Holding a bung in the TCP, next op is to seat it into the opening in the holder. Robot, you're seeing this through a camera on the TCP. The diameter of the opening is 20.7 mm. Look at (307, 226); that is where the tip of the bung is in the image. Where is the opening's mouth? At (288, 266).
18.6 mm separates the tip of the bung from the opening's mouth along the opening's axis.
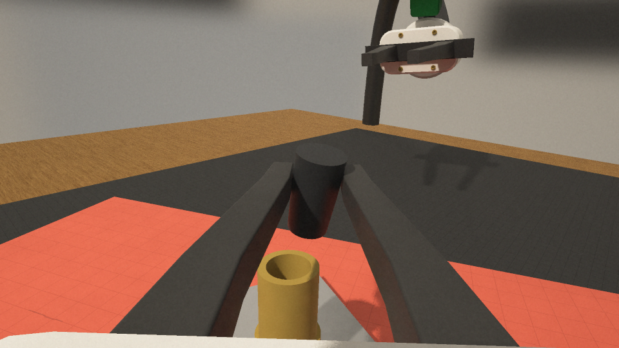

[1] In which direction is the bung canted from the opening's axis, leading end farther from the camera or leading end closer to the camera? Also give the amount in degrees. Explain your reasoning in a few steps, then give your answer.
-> Leading end at (307, 226)
30 mm back along its center line: (319, 167)
If it were straight, that would be at (309, 162)
The difference has a component of 3.3 px closer to the camera
At about 0.72 px/mm, that's 3.3 / 0.72 = 4.6 mm
Its back end leans asin(4.6 / 30) = 9° that way, so its leading end points farther from the camera
Answer: farther, 9°
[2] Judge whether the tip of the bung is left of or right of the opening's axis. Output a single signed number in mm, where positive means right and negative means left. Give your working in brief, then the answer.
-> Leading end at (307, 226), opening at (288, 266)
Gap along the axis ≈ 18.6 mm
Pushed straight in, it lands at (306, 262)
Its miss has a component of 17.5 px right
Scale that way ≈ 2.17 px/mm
Offset = 17.5 / 2.17 = 8.1 mm
Answer: 8.1
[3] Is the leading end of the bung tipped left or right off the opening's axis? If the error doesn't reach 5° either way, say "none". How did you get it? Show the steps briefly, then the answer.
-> Leading end at (307, 226)
30 mm back along its center line: (319, 167)
If it were straight, that would be at (309, 162)
The difference has a component of 9.6 px right
At about 2.4 px/mm, that's 9.6 / 2.4 = 4.0 mm
Its back end leans asin(4.0 / 30) = 8° that way, so its leading end points left
Answer: left
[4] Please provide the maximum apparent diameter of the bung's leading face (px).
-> 40 px
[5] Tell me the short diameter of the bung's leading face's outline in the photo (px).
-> 23 px
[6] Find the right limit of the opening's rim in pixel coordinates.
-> (311, 266)
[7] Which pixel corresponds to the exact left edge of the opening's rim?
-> (265, 265)
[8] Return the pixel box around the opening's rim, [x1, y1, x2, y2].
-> [265, 254, 311, 279]
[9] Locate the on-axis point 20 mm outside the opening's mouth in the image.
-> (289, 226)
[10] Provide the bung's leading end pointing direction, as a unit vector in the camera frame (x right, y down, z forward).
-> [-0.17, 0.88, 0.45]
